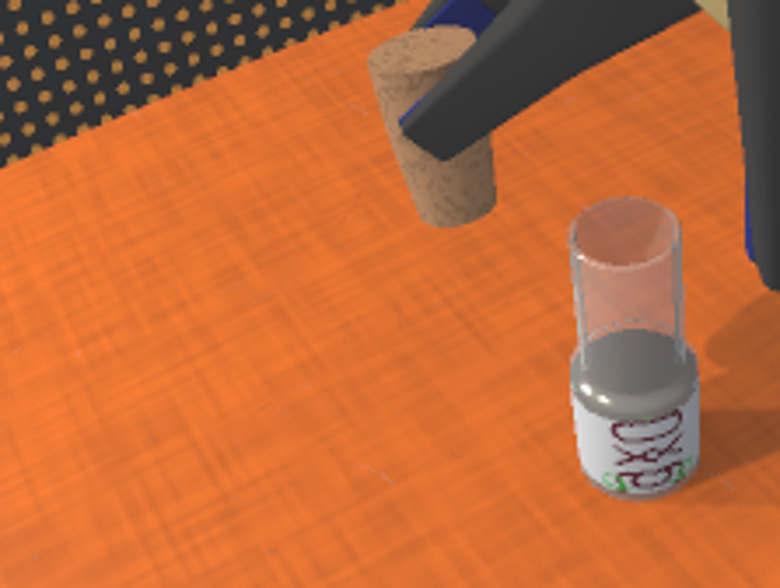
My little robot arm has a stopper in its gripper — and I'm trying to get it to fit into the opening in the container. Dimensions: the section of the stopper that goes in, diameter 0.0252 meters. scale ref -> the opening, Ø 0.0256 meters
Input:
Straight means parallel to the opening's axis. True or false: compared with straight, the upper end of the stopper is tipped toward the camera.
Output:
False

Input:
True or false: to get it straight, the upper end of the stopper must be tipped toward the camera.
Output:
True

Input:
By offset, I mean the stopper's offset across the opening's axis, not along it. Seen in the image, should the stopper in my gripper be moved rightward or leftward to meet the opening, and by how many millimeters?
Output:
Rightward, 41 mm

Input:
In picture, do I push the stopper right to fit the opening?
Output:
Yes

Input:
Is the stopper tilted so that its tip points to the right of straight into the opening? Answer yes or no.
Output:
yes

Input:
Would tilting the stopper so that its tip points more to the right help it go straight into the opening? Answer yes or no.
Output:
no

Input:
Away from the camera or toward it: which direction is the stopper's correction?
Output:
Toward the camera.

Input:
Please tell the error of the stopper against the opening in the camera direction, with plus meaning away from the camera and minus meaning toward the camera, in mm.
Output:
+11 mm
